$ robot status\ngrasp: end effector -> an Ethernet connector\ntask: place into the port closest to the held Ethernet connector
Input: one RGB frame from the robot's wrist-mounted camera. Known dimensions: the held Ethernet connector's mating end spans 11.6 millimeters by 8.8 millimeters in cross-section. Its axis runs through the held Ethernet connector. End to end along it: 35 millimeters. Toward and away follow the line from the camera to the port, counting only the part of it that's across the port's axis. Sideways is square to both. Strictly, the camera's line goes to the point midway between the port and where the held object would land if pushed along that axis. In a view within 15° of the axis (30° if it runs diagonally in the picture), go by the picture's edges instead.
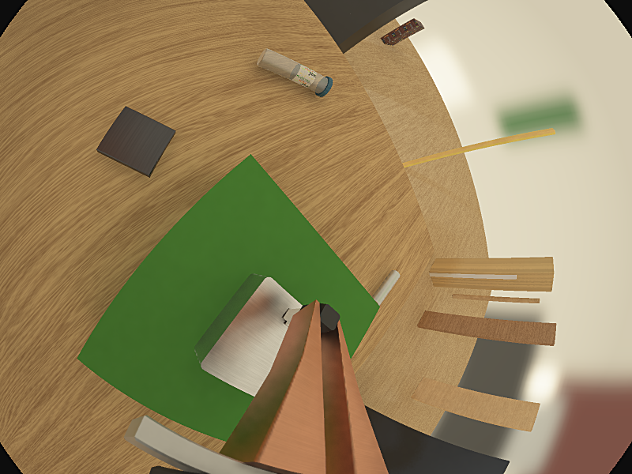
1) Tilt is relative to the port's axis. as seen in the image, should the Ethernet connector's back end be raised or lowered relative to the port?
it should be lowered.
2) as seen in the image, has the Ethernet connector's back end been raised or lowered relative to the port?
it's been raised.
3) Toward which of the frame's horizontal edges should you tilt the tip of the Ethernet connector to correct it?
Toward the top edge
